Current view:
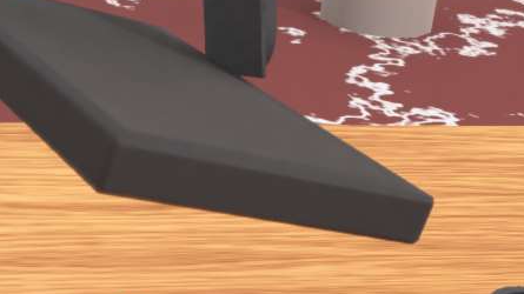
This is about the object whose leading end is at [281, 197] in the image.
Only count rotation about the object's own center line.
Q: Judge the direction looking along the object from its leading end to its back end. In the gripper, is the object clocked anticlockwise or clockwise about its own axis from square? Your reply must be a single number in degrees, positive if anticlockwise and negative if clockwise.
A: -16.2
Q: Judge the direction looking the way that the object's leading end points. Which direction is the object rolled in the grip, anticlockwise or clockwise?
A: anticlockwise
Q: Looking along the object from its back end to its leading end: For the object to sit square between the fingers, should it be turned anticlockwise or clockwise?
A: clockwise
